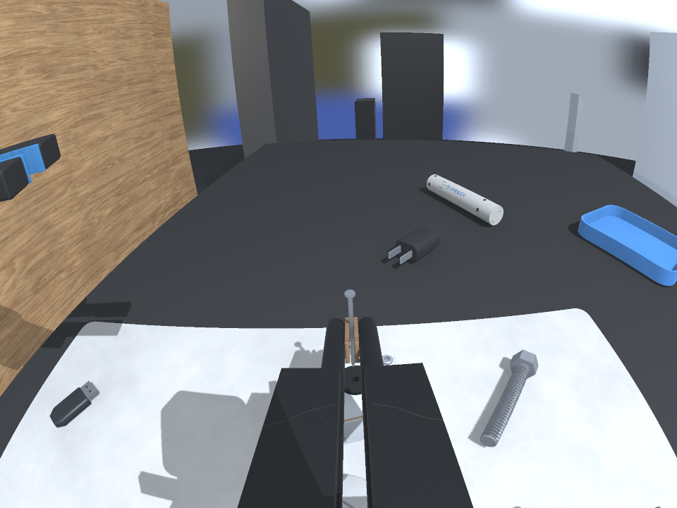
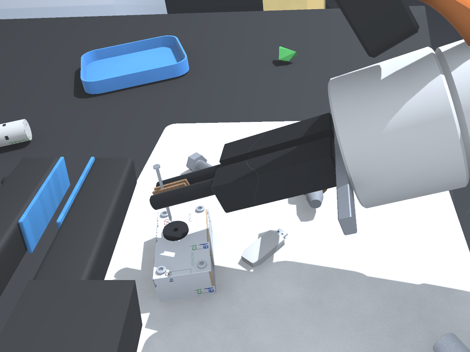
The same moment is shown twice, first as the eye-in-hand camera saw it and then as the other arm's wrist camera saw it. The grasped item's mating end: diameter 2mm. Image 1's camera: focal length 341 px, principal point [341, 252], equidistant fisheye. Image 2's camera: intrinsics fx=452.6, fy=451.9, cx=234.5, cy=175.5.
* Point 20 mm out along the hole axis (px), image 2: [169, 207]
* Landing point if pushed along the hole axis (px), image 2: [173, 230]
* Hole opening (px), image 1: [355, 378]
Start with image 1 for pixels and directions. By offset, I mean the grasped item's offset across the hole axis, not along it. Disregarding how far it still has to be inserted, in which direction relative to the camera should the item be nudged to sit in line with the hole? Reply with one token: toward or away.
toward
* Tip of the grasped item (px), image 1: [353, 366]
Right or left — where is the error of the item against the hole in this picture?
Left
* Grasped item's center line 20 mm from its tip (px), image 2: [165, 198]
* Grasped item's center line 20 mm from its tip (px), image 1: [352, 338]
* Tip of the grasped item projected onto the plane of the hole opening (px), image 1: [353, 377]
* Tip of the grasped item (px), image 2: [171, 221]
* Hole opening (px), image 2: [175, 229]
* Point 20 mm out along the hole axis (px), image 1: [354, 352]
